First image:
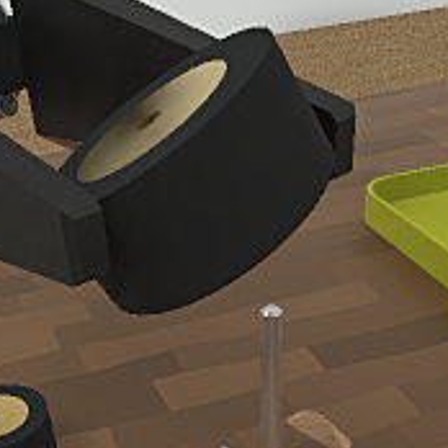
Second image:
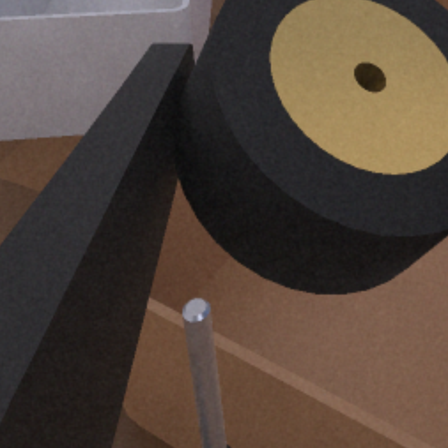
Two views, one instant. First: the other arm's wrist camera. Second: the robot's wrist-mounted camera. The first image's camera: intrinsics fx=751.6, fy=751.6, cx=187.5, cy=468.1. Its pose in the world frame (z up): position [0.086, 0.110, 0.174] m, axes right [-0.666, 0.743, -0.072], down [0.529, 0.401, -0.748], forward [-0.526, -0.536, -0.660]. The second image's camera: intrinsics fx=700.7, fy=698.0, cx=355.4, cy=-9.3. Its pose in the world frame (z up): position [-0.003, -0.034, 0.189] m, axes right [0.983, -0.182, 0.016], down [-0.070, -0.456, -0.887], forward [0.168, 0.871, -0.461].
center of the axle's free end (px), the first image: x=271, y=309
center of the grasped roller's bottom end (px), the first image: x=219, y=227
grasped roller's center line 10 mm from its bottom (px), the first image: x=181, y=170
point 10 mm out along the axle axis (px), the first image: x=271, y=258
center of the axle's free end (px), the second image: x=195, y=307
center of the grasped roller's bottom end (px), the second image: x=314, y=150
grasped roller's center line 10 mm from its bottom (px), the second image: x=343, y=112
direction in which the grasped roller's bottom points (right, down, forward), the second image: [-0.40, 0.63, 0.66]
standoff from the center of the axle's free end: 23.0 mm
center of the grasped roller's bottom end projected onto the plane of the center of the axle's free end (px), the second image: x=315, y=270
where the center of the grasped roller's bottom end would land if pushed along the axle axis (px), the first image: x=225, y=358
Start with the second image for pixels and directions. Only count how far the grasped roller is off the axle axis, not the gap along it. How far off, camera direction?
3.6 mm too far from the camera.
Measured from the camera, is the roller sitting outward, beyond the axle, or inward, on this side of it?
Outward
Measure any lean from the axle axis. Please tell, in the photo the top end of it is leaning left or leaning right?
right
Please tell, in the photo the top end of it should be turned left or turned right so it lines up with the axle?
left
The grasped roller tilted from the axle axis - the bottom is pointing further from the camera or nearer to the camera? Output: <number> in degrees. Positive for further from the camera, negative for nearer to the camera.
+23
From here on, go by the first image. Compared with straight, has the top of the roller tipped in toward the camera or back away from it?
It has tipped 2 degrees in toward the camera.
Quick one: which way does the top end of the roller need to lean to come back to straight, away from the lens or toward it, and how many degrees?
Away from the lens, 2°
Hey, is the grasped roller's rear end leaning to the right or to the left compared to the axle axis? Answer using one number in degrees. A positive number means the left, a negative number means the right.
+29
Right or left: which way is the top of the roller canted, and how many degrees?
Left, 29 degrees
